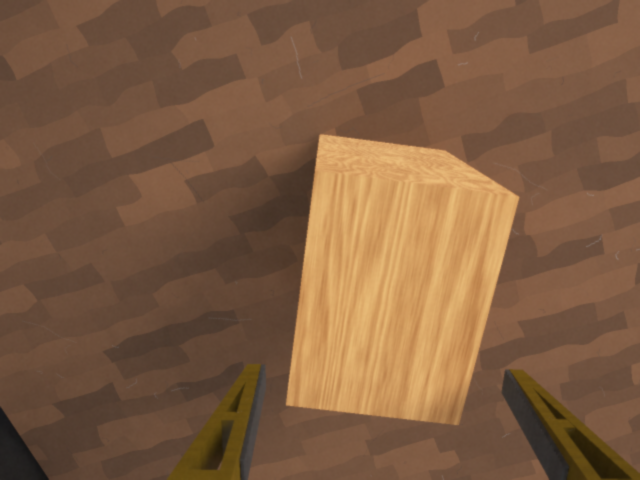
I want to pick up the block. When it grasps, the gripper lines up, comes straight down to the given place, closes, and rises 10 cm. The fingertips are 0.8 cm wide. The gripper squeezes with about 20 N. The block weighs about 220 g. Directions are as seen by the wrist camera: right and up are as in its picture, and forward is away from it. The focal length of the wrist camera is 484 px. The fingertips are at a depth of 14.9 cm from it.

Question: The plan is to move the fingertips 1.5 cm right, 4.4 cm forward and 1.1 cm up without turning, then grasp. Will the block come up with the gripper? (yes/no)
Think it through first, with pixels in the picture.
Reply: Open fingertips: [316, 316] and [498, 320]
Their height above the table: 4.3 cm
Way in: a finger hits the block at [311, 372].
Answer: no
